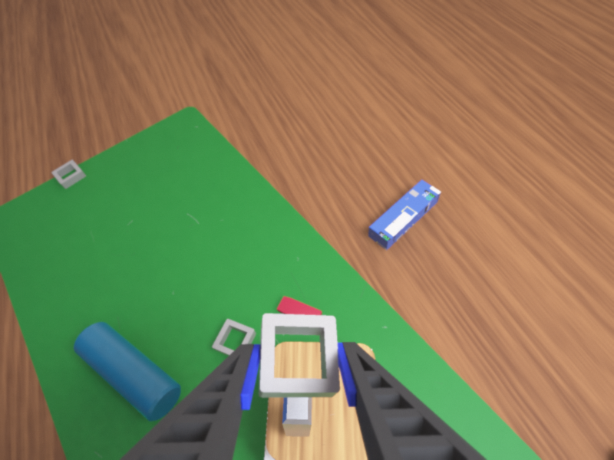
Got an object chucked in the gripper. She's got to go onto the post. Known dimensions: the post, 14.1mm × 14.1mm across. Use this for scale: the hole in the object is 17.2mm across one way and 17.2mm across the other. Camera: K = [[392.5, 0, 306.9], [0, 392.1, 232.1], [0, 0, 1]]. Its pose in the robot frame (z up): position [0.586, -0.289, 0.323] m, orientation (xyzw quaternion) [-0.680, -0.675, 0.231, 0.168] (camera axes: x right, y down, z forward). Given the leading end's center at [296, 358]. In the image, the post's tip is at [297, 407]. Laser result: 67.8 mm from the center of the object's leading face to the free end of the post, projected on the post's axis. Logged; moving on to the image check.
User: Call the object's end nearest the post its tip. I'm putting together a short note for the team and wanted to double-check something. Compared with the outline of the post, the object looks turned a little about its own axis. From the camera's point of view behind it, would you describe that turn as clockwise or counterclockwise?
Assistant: Counterclockwise
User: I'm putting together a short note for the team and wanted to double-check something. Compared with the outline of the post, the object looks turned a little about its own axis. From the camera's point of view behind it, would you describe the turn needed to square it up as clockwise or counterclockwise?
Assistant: Clockwise
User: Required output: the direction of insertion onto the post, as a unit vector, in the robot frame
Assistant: [0.00, -0.10, -0.99]
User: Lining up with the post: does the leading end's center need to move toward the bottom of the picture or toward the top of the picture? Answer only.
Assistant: down
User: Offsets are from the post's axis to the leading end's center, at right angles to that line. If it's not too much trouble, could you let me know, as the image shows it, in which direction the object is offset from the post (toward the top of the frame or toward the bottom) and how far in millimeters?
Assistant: Toward the top of the frame, 5.7 mm
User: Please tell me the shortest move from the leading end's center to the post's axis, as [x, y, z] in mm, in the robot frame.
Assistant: [5.7, 0.0, 0.0]
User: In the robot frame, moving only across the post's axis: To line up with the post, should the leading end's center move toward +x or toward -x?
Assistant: +x
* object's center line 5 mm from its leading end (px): [298, 354]
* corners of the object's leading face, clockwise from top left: [261, 322], [330, 324], [334, 397], [258, 397]
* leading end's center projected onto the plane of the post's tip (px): [297, 395]
